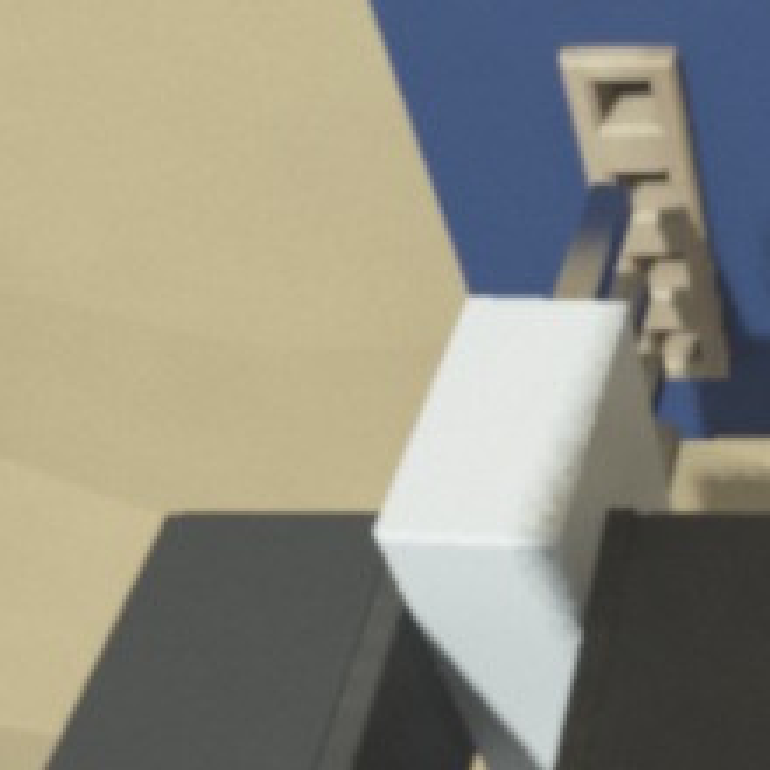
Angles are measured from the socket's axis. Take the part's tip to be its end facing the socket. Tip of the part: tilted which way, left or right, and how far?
3° to the right
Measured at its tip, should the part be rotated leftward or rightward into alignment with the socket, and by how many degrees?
Leftward, 3°
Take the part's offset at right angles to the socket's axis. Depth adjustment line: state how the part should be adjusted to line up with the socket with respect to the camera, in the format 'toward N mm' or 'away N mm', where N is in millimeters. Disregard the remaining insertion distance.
toward 2.1 mm
